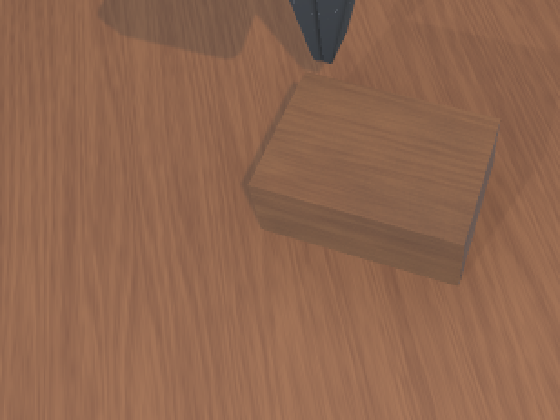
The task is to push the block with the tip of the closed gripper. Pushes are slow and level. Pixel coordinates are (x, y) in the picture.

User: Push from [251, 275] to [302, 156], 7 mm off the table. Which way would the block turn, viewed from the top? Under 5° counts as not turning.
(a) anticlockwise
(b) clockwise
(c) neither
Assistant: b

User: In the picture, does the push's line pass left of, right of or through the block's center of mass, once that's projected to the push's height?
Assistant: Left of it
